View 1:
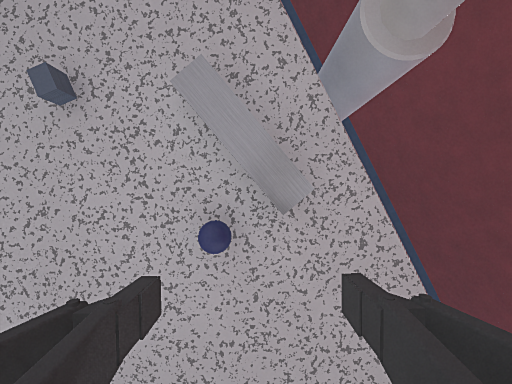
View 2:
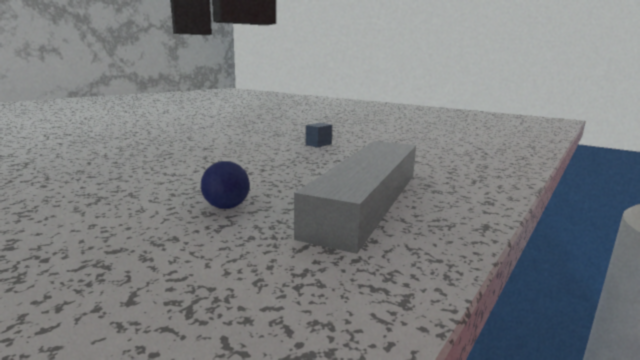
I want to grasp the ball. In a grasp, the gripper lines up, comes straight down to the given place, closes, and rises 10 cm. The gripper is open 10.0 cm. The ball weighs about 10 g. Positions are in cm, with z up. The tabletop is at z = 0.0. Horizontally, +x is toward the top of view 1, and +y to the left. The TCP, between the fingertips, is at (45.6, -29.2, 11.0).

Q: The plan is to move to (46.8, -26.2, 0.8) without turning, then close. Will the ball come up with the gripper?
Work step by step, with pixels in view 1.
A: Open fingertips: (173, 234) and (273, 233)
Their height above the table: 0.8 cm
Way in: clear.
The fingers overlap it by 2.4 cm from their tips.
Width at the pads: 3.2 cm
Once gripped, the pads press on it head-on.
Weight: about 10 g
Center of mass: (215, 236), 0.1 cm horizontally from the middle of where it's gripped
The pads can hold that.
Answer: Yes

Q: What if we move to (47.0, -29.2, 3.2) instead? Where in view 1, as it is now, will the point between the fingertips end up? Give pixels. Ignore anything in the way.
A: (252, 237)

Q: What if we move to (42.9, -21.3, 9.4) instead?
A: (126, 324)
